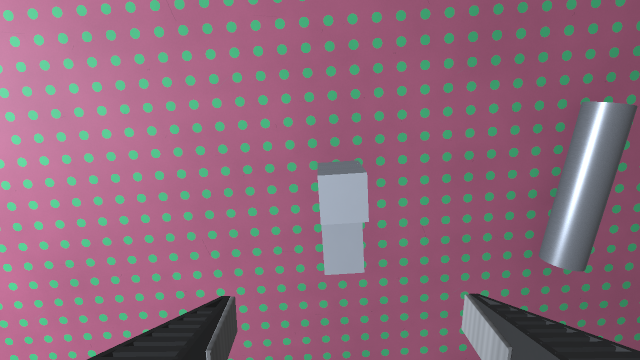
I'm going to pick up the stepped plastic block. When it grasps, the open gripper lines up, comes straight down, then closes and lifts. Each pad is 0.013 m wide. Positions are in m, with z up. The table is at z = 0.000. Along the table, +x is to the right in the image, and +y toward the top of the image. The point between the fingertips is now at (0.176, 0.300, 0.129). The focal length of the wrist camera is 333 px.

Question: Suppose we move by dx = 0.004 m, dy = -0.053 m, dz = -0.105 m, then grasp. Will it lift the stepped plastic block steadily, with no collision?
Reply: No

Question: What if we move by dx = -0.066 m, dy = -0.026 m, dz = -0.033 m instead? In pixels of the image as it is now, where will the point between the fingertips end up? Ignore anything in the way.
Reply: (187, 320)

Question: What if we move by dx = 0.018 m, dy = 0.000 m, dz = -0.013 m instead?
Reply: (397, 290)

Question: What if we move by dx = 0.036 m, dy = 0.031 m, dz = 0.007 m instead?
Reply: (485, 228)

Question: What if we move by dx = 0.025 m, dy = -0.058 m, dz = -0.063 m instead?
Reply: (383, 337)

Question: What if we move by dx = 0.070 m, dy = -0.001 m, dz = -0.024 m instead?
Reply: (522, 276)
